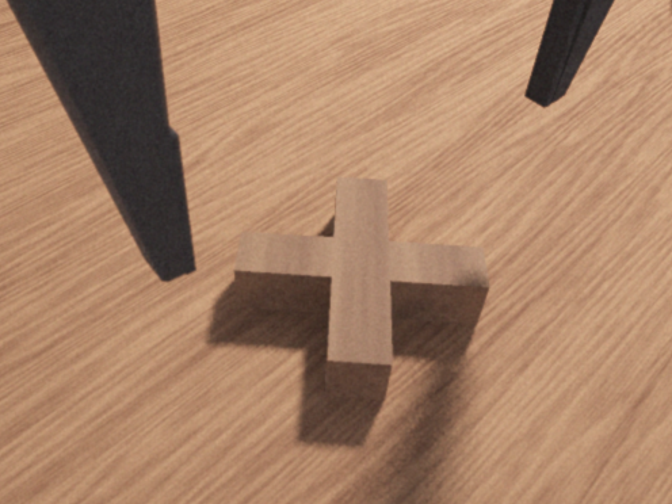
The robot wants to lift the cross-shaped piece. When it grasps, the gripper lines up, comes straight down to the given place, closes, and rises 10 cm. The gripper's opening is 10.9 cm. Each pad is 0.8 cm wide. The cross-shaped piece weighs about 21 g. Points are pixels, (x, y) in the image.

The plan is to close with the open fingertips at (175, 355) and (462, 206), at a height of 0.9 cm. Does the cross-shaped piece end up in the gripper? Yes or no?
Yes
